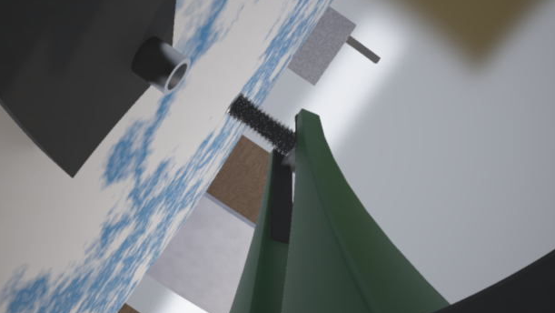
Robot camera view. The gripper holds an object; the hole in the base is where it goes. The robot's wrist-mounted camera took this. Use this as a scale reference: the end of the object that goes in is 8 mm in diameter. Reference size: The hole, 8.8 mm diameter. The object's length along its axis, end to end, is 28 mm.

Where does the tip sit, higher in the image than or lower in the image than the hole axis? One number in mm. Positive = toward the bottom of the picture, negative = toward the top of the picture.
-2.7

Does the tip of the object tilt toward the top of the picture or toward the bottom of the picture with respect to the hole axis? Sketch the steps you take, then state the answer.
Tip at (233, 102)
20 mm back along its center line: (291, 144)
If it were straight, that would be at (292, 142)
The difference has a component of 2.0 px toward the bottom of the picture
At about 3.58 px/mm, that's 2.0 / 3.58 = 0.6 mm
Its rear end leans asin(0.6 / 20) = 2° that way, so its tip points toward the top of the picture
Final answer: Up

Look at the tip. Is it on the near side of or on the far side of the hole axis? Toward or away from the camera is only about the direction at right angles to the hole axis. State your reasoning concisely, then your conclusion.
Tip at (233, 102), hole at (177, 76)
Gap along the axis ≈ 16.7 mm
Pushed straight in, it lands at (185, 70)
Its miss has a component of 3.5 px to the far side
Scale that way ≈ 1.06 px/mm
Offset = 3.5 / 1.06 = 3.3 mm
Final answer: Far side

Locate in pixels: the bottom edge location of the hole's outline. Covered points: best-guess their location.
(168, 89)

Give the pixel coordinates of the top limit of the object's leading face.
(241, 91)

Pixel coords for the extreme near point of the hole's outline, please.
(173, 74)

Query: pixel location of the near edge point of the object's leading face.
(231, 101)

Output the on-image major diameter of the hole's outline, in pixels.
32

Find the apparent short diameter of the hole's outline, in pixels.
10

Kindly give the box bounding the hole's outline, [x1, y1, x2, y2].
[167, 63, 187, 90]

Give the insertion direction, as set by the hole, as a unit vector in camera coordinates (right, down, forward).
[-0.83, -0.56, -0.07]
